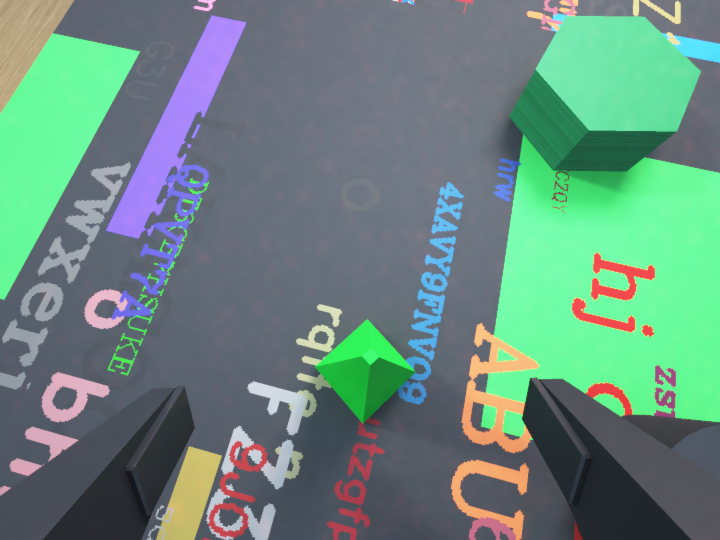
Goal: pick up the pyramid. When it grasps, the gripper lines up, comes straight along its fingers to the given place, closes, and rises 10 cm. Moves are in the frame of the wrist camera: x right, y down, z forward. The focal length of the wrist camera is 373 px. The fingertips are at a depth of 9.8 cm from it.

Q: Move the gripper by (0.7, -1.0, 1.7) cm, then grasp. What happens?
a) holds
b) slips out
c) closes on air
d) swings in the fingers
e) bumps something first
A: a

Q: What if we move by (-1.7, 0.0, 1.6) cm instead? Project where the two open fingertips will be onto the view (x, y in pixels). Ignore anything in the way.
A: (156, 387) and (445, 380)

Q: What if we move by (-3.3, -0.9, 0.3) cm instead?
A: (72, 367) and (398, 359)

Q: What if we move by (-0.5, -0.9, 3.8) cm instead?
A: (223, 341) and (463, 336)
